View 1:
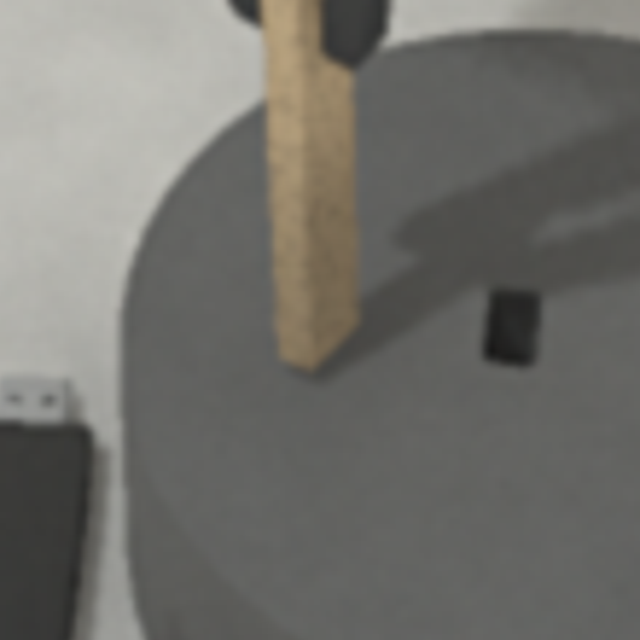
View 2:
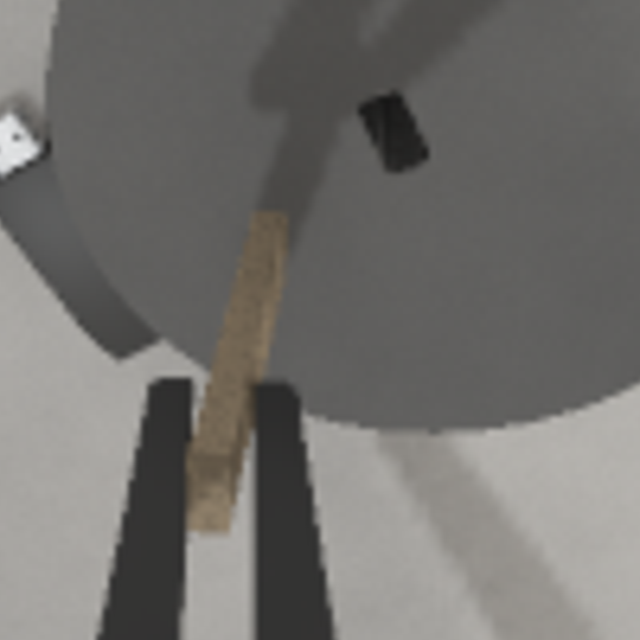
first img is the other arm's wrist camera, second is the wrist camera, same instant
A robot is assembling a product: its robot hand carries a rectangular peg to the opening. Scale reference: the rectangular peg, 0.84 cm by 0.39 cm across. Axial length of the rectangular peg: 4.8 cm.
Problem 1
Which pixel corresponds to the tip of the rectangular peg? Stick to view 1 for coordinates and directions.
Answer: [319, 337]
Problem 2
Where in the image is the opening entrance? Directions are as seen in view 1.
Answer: [512, 325]
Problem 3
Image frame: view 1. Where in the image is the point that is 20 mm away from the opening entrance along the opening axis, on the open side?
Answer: [530, 174]
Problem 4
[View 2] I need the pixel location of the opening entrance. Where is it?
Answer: [394, 134]
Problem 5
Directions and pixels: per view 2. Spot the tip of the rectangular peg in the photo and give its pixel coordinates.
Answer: [269, 245]
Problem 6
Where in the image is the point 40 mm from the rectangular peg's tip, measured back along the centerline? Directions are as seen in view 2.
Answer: [220, 443]
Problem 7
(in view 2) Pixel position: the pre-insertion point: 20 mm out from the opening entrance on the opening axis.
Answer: [409, 230]
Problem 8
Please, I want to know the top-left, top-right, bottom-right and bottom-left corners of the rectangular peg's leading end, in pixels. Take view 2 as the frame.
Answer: [252, 210], [288, 213], [285, 280], [250, 277]
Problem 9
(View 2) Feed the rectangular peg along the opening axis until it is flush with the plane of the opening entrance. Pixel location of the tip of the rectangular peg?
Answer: [269, 236]
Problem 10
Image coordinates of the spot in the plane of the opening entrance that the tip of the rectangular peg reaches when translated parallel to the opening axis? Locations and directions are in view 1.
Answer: [318, 351]
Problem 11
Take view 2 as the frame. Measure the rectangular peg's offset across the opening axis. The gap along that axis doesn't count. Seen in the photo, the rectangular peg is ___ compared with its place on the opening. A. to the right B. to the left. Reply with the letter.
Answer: B
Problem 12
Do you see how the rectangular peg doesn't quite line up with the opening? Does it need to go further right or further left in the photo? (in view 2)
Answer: It needs to go further right.
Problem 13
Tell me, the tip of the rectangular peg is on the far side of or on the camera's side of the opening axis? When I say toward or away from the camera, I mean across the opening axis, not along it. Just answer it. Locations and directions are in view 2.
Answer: far side
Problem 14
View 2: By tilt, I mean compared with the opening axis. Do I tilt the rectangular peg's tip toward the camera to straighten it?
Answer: Yes.
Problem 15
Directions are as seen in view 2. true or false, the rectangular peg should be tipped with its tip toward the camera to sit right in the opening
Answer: true
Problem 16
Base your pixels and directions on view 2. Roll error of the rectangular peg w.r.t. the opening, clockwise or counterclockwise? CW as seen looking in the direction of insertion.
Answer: clockwise
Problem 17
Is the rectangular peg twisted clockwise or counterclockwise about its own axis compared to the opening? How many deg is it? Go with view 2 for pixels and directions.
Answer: clockwise, 25 deg
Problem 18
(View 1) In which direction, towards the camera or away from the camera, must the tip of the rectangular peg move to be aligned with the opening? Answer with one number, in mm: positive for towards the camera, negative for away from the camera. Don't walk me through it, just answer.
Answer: -5.4
